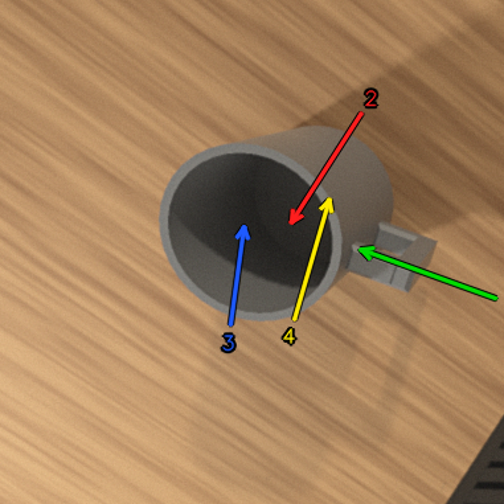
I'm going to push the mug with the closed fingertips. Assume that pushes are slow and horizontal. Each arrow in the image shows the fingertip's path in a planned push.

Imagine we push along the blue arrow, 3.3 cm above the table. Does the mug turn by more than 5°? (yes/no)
yes
